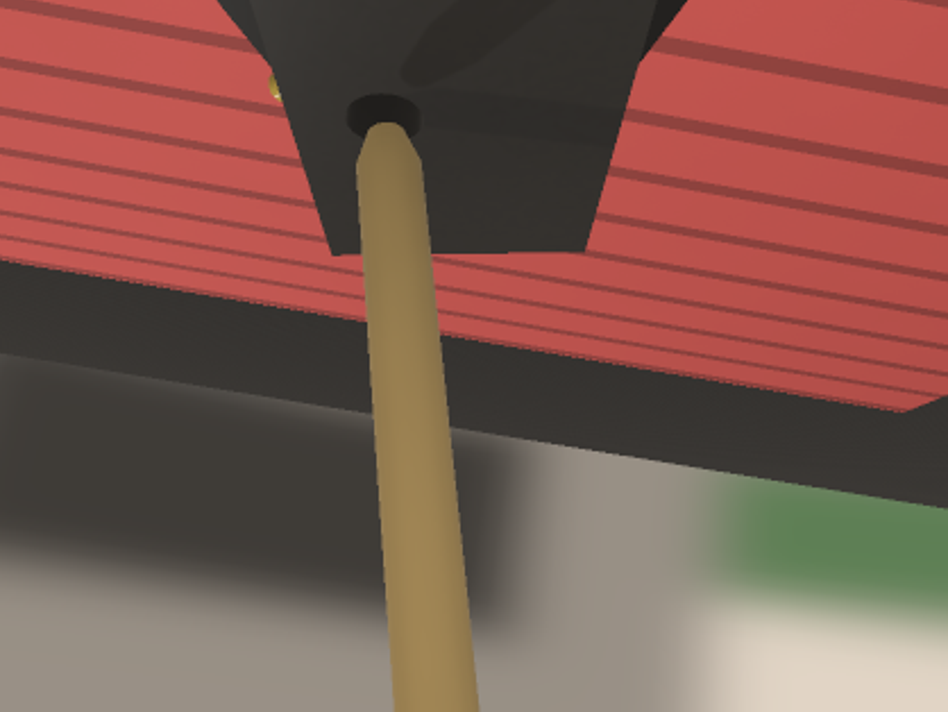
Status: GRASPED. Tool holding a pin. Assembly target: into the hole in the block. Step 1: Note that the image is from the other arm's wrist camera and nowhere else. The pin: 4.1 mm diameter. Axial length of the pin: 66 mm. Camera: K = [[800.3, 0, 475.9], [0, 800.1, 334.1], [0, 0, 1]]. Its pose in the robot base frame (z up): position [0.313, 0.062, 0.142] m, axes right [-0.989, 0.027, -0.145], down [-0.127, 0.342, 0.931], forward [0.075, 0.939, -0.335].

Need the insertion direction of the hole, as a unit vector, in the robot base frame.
[0.17, 0.05, -0.98]
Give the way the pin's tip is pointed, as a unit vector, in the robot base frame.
[0.26, 0.04, -0.97]
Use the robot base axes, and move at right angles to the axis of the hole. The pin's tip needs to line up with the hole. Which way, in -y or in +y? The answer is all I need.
+y
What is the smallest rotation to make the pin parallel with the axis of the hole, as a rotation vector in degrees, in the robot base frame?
[1, 5, 0]
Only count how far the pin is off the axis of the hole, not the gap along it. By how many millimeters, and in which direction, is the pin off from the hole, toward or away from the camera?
2 mm toward the camera
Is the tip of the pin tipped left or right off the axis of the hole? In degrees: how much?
left, 5 degrees
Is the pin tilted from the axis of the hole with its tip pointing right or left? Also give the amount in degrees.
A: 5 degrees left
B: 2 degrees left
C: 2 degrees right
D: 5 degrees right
A
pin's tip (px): [386, 133]
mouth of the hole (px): [384, 119]
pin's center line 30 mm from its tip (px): [430, 636]
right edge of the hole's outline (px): [423, 121]
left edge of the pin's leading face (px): [367, 134]
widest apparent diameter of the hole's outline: 79 px
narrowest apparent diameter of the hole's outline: 49 px
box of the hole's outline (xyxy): [344, 93, 423, 142]
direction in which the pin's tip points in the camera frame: [-0.12, -0.92, 0.38]
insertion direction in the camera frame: [-0.02, -0.92, 0.39]
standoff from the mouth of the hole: 2 mm
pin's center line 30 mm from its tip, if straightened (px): [373, 640]
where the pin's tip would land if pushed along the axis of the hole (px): [386, 102]
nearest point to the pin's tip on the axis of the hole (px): [383, 149]
